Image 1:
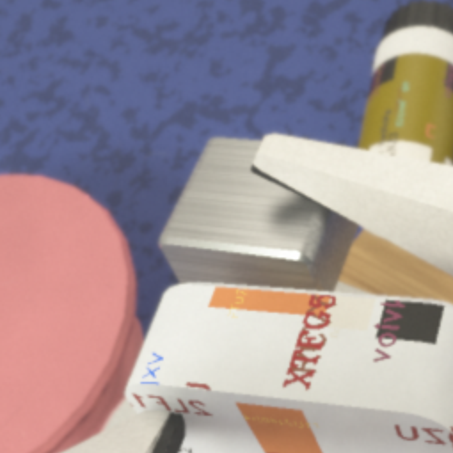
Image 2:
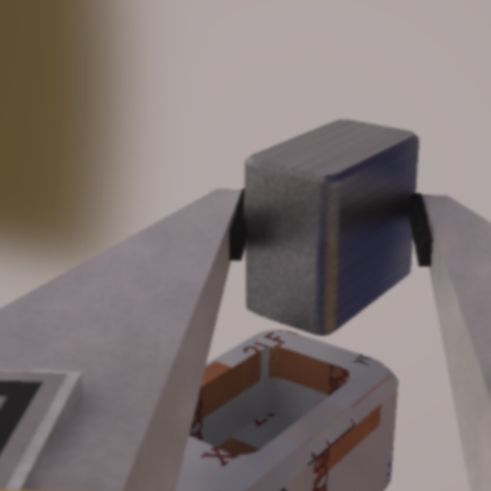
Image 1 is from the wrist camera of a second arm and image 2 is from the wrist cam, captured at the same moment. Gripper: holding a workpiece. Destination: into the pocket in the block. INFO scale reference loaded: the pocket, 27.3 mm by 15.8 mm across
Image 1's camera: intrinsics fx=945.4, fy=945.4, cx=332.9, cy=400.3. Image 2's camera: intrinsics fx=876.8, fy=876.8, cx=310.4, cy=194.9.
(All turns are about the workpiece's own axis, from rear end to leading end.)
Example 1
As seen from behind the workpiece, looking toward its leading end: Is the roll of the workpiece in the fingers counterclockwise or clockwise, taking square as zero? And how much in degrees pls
Clockwise, 31.0°

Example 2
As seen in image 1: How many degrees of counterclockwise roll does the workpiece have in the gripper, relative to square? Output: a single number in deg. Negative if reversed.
+31.0

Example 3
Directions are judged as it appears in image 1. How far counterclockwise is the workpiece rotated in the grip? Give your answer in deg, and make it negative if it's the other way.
+31.0

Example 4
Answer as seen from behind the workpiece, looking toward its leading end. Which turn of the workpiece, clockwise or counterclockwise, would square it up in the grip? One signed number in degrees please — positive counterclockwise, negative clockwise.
+31.0
